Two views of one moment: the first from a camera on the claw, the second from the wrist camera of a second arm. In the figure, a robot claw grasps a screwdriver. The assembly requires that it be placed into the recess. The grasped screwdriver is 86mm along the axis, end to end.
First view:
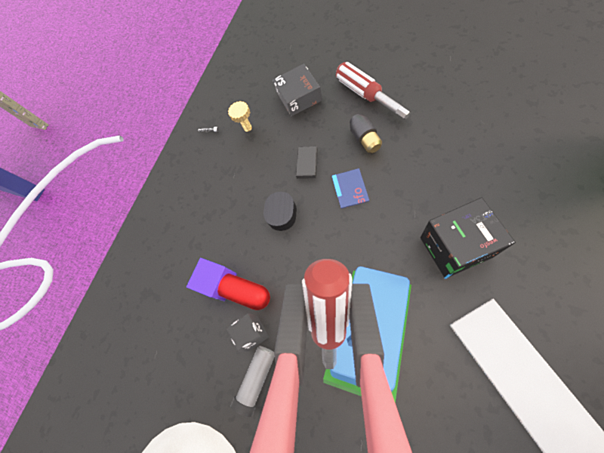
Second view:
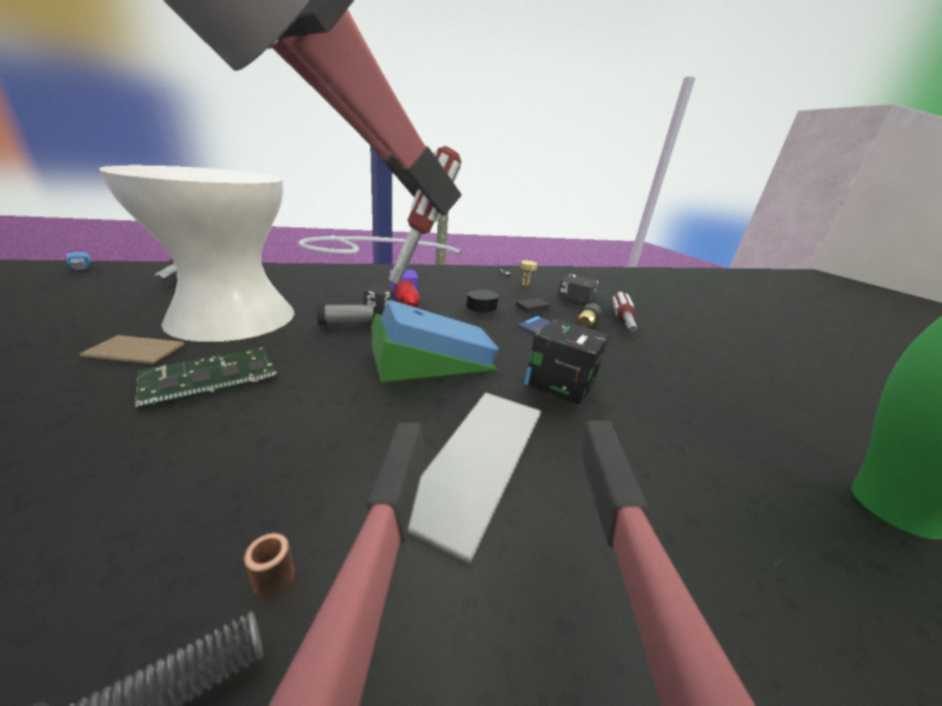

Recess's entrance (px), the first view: [353, 341]
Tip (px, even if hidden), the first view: [329, 363]
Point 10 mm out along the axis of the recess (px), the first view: [353, 335]
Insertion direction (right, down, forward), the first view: [0.08, 0.64, 0.76]
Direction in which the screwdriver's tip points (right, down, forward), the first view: [0.08, 0.69, 0.72]
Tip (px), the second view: [394, 282]
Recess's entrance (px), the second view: [418, 312]
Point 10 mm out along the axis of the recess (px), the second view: [424, 299]
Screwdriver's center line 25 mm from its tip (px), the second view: [409, 246]
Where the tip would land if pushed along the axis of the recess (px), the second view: [387, 299]
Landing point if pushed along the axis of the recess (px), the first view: [329, 369]
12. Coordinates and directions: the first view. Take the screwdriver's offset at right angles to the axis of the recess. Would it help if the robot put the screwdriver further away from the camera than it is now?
Yes
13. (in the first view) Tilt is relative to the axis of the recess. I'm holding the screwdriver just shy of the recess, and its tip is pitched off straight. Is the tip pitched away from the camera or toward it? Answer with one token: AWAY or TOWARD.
TOWARD
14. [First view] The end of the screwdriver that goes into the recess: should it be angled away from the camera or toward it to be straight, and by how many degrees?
Away from the camera, 4°
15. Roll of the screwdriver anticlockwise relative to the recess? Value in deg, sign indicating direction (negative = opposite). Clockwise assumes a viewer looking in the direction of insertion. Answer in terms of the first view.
17
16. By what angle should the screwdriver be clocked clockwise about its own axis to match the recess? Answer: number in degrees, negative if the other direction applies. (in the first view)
17
